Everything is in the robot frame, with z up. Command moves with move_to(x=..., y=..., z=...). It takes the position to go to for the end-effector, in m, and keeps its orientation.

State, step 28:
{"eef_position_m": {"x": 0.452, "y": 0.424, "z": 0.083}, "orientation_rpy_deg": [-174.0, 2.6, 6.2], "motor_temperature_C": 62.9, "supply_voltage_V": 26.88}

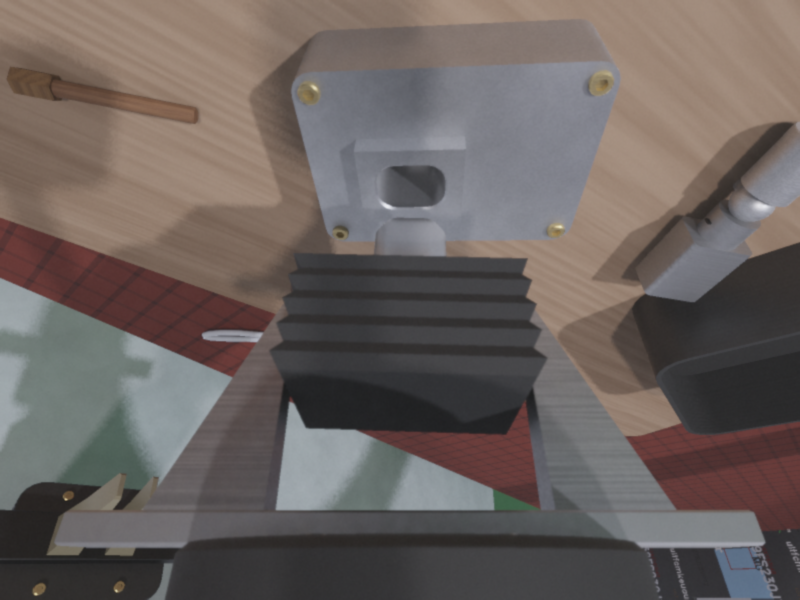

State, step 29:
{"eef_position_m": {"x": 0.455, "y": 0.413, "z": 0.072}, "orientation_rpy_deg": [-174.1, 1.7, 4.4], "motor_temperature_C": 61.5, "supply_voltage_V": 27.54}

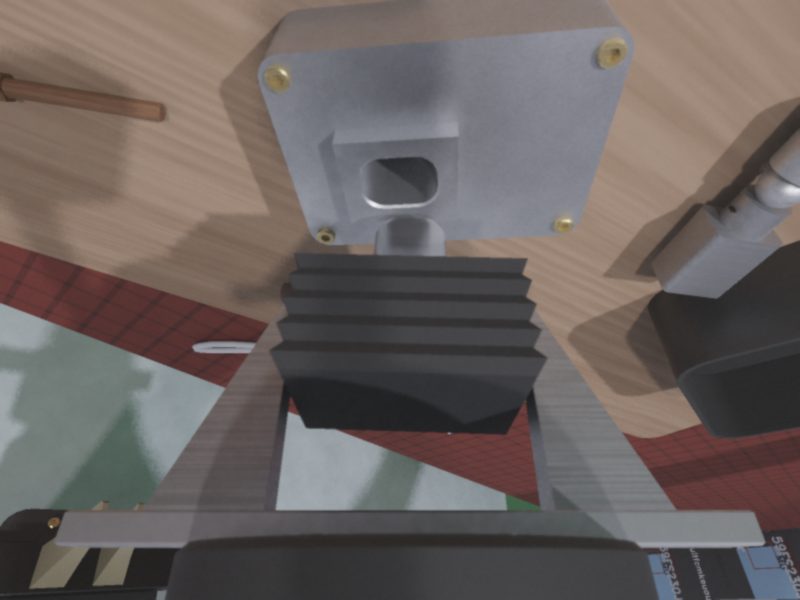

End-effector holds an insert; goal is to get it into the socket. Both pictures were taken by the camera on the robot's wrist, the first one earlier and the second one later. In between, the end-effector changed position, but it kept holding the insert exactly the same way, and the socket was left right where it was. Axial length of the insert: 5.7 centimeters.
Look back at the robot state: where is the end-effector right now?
{"x": 0.455, "y": 0.413, "z": 0.072}

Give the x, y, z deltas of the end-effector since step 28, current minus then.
{"x": 0.003, "y": -0.011, "z": -0.011}
